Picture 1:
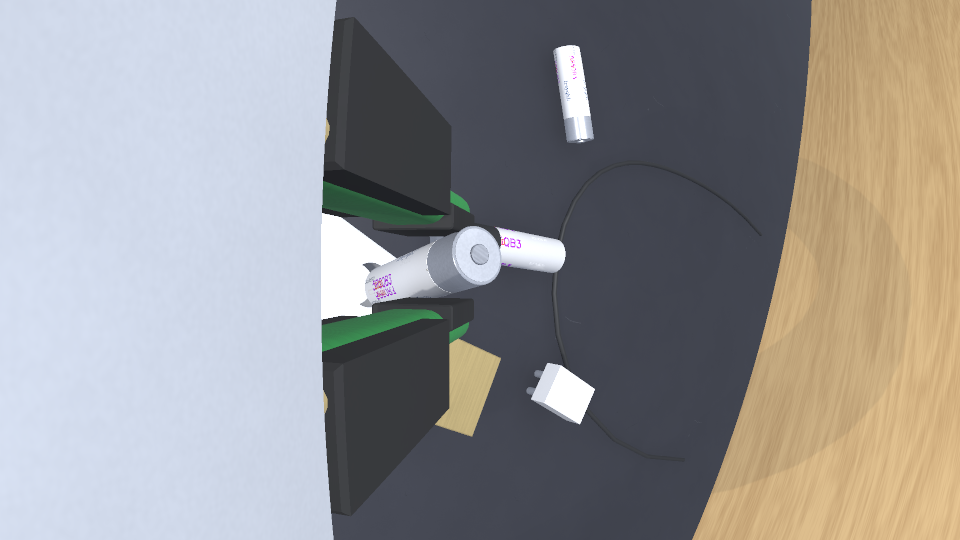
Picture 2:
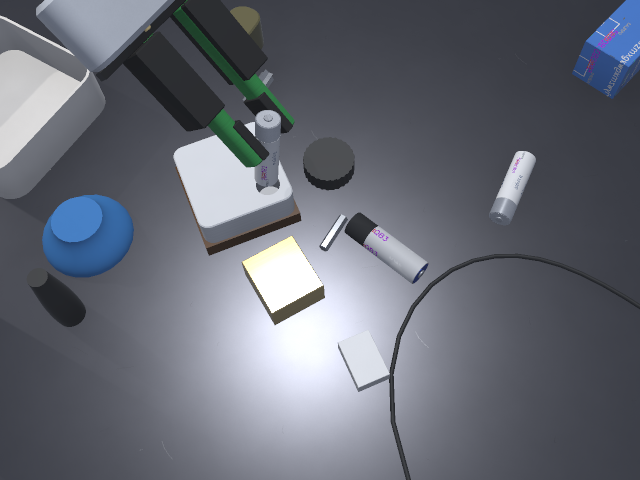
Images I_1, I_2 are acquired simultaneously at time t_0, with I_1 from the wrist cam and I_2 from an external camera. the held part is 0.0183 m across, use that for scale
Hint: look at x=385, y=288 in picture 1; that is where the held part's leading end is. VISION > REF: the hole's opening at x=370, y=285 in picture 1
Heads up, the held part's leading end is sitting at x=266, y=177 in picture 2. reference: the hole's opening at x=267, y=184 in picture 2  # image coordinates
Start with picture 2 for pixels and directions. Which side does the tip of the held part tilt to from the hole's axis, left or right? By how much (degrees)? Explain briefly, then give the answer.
Tip at x=266, y=177
50 mm back along its center line: x=267, y=133
If it were straight, that would be at x=259, y=141
The difference has a component of 9.9 px right
At about 1.39 px/mm, that's 9.9 / 1.39 = 7.1 mm
Its tail end leans asin(7.1 / 50) = 8° that way, so its tip points left
Answer: Left, 8°
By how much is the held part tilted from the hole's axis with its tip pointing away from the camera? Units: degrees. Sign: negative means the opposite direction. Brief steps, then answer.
If it were straight, the held part would be seen about 32° from end-on
It's seen about 40° from end-on
Its tail end leans 40 - 32 = 8° farther from the camera, so its tip points closer to the camera
Answer: -8
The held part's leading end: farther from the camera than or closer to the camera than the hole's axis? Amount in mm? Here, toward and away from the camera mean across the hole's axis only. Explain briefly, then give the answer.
Picture 2: tip at x=266, y=177, hole at x=267, y=184
Picture 1: tip at x=385, y=288, hole at x=370, y=285
Let g be the gap along the axis, d the offset away from picture 2's camera, and s the offset to the right in picture 2
s ≈ -0.2 mm
In picture 2 it looks 5.5 mm out along the axis: 0.52 g + 0.86 d = 5.5
In picture 1 it looks 6.0 mm out along the axis: 0.4 g - 0.71 d + 0.58 s = 6.0
Solving: g = 12.9 mm, d = -1.4 mm
Answer: Closer, 1.4 mm
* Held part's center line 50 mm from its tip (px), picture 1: x=451, y=264
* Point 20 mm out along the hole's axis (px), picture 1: x=391, y=286
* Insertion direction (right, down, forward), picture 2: [0.04, 0.44, 0.90]
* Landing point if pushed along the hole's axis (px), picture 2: x=267, y=186
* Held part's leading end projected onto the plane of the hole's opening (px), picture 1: x=372, y=287
